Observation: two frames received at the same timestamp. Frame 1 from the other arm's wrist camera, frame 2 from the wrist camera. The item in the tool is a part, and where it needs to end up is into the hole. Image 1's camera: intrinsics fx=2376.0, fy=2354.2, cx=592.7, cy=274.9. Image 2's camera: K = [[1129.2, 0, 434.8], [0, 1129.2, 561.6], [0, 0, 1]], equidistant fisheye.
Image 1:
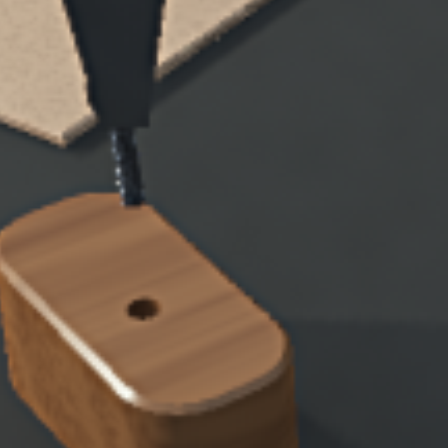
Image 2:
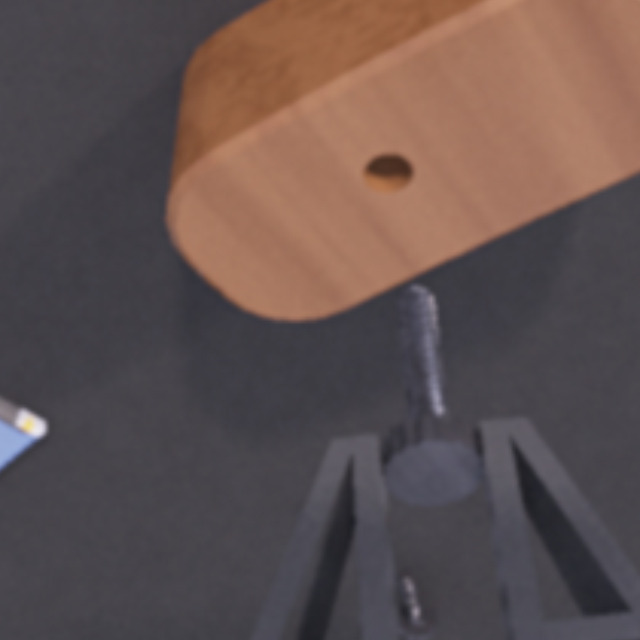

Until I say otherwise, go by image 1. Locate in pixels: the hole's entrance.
[143, 308]
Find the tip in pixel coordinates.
[133, 202]
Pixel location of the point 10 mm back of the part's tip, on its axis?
[123, 138]
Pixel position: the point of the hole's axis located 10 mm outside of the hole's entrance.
[137, 248]
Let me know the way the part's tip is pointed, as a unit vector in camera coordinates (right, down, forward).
[0.01, 0.79, 0.62]
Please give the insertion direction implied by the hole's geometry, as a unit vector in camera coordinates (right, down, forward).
[-0.03, 0.79, 0.61]
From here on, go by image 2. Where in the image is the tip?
[414, 300]
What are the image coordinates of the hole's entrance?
[388, 173]
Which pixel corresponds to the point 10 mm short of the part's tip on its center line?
[424, 389]
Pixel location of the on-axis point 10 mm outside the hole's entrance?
[396, 245]
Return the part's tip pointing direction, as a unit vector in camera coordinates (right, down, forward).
[-0.09, -0.81, 0.57]
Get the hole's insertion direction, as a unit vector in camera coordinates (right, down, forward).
[-0.09, -0.84, 0.54]
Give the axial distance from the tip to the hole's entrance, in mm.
17
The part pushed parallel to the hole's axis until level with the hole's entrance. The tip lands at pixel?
[399, 173]
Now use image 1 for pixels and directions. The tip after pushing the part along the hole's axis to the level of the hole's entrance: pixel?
[144, 304]
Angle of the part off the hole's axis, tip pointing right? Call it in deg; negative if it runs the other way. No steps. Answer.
3
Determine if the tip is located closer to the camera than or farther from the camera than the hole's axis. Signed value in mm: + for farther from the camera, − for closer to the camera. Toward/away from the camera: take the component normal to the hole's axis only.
1
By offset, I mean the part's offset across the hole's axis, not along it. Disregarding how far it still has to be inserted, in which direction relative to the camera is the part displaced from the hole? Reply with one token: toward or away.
away
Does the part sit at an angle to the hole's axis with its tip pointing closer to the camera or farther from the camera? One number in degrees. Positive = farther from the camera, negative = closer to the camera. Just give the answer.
0
